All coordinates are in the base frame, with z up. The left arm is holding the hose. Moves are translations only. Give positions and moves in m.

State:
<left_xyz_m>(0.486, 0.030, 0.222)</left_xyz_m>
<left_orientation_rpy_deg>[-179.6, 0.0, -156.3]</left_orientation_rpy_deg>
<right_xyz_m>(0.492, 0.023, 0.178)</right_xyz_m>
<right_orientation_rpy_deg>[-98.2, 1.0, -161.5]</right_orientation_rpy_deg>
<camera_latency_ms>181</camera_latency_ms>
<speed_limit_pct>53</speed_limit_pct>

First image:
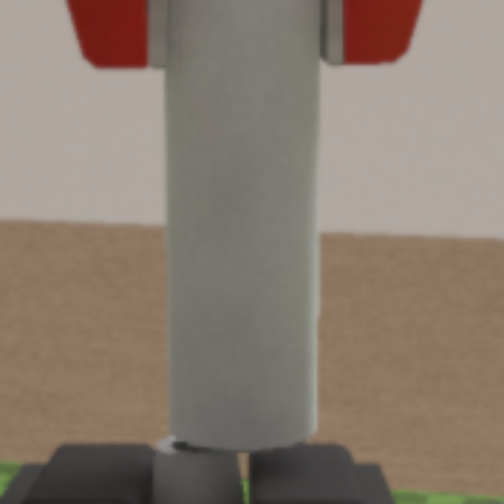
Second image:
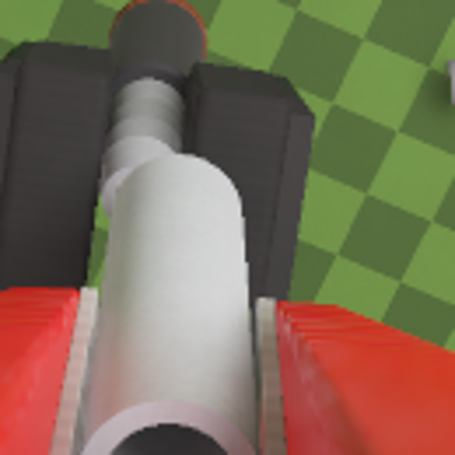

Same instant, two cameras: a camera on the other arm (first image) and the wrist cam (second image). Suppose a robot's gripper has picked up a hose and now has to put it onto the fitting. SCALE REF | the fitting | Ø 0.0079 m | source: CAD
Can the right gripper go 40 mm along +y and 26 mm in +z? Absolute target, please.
(0.492, 0.063, 0.204)
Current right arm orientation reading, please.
[-98.2, 1.0, -161.5]
